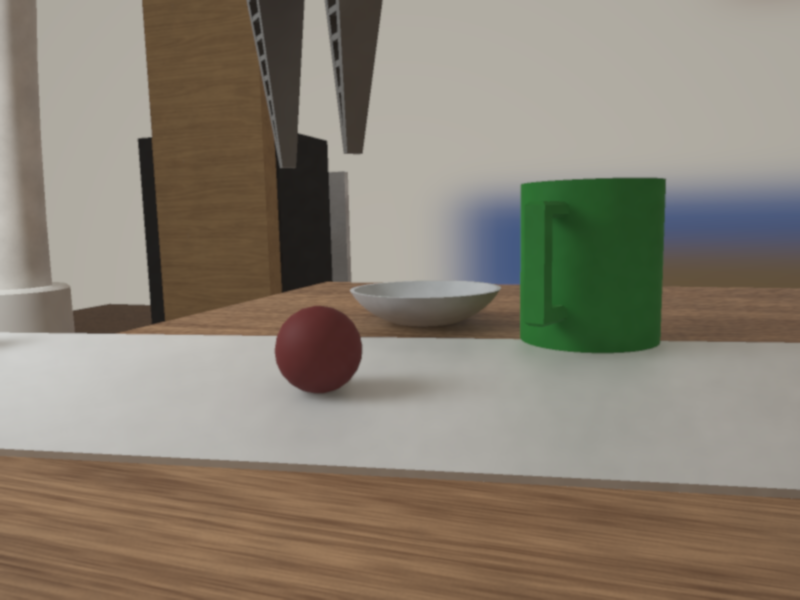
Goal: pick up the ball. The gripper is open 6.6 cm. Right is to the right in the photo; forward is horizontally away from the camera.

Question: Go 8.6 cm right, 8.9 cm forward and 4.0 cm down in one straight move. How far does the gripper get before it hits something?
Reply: About 12.3 cm
